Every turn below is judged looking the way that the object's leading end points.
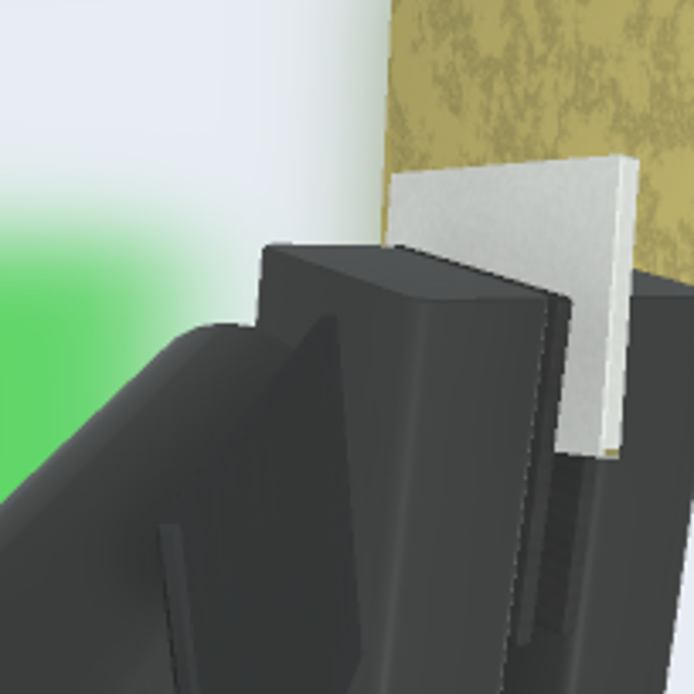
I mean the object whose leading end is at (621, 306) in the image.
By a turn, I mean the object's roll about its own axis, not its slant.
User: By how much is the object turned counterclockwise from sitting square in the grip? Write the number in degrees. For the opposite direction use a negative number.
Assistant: +6
